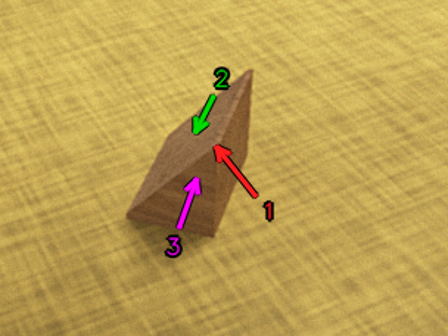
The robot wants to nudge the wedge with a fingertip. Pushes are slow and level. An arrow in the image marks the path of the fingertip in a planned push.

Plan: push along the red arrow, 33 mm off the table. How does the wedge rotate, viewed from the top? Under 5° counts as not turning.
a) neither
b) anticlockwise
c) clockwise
c
